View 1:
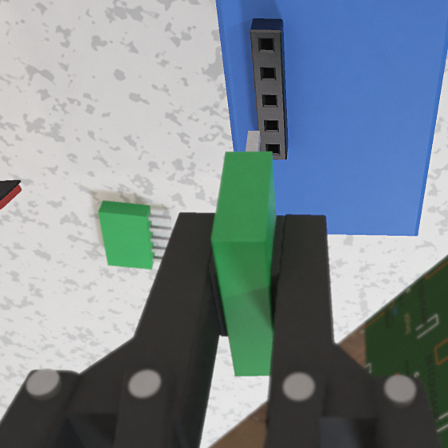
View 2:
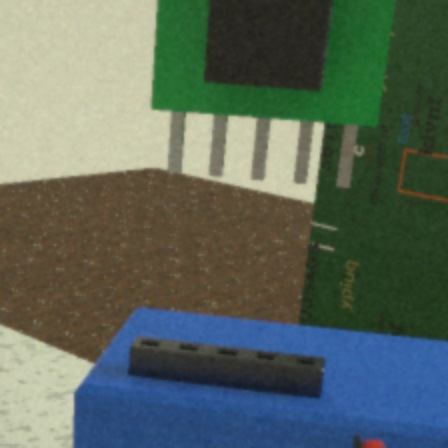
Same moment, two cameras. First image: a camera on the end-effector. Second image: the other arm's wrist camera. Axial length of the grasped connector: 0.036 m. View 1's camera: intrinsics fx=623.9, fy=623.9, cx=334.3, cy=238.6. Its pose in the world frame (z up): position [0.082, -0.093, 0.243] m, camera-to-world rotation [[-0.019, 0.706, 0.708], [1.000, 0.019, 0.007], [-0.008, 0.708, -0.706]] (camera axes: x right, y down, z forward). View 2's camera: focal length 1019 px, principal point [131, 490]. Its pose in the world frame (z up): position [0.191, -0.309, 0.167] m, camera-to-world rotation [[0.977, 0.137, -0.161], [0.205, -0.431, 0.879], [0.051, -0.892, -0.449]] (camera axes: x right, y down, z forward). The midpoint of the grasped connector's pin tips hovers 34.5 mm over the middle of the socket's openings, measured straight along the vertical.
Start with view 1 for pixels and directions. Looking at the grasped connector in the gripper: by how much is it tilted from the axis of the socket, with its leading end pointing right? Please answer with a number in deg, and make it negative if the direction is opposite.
-2
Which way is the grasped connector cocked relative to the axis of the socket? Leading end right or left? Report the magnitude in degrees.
2° left
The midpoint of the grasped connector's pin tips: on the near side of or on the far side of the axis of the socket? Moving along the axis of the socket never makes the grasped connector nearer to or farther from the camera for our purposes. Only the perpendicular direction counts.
Far side
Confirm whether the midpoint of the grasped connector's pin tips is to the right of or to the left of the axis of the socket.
Right
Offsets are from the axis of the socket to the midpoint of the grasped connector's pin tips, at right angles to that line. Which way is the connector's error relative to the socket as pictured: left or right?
Right
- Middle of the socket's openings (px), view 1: [269, 101]
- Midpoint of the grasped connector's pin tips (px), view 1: [259, 193]
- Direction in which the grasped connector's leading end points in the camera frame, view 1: [-0.03, -0.71, 0.71]
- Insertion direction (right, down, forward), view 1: [0.01, -0.71, 0.71]
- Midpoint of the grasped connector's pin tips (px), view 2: [257, 179]
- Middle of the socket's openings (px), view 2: [227, 351]
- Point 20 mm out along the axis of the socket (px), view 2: [237, 254]
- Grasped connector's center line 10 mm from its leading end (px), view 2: [263, 123]
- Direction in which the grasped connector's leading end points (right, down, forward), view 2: [-0.06, 0.91, 0.42]
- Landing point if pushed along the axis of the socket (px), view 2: [239, 352]
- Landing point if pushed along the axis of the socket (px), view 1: [271, 108]
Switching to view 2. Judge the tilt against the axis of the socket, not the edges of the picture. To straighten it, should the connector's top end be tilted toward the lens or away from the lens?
Toward the lens, 2 degrees.
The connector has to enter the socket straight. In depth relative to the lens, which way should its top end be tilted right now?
Toward the lens
